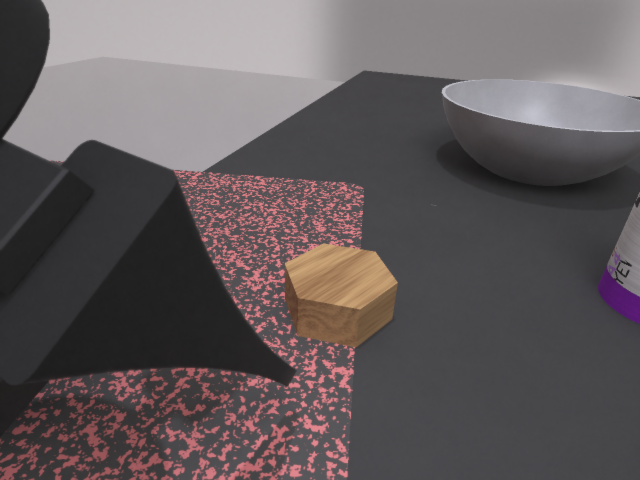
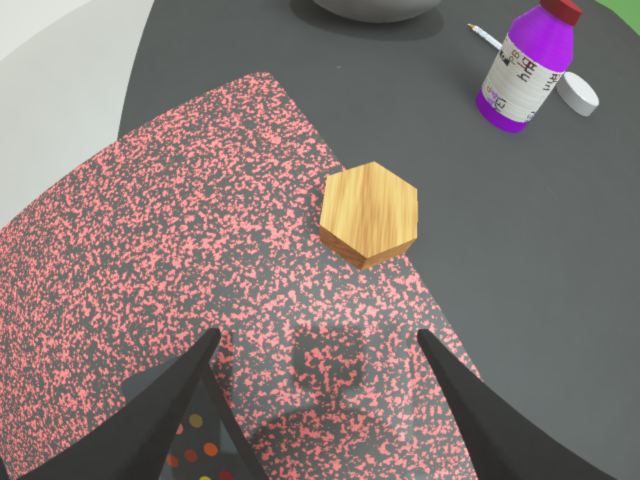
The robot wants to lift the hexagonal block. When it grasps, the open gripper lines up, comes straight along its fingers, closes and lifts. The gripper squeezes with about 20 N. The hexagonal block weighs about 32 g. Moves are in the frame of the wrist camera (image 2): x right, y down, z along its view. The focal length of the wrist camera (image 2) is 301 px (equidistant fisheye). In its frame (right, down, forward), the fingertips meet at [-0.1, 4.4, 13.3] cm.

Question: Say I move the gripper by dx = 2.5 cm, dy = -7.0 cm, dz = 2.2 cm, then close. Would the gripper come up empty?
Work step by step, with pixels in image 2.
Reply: Open fingertips: [277, 190] and [447, 194]
Their height above the table: 2.7 cm
Way in: clear.
Between the pads: nothing. They close 0.2 cm short of it.
Answer: Yes.

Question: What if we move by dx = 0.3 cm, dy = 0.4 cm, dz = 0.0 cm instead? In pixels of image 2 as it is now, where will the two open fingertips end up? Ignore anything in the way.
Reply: [226, 342] and [421, 342]

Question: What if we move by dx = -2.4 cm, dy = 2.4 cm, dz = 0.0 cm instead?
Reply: [181, 372] and [366, 381]

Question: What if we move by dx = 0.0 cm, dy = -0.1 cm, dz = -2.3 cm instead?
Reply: [202, 348] and [434, 349]

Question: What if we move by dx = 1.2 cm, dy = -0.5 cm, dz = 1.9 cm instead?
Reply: [252, 314] and [427, 313]

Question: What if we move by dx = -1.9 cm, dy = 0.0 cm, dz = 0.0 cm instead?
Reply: [185, 330] and [378, 336]
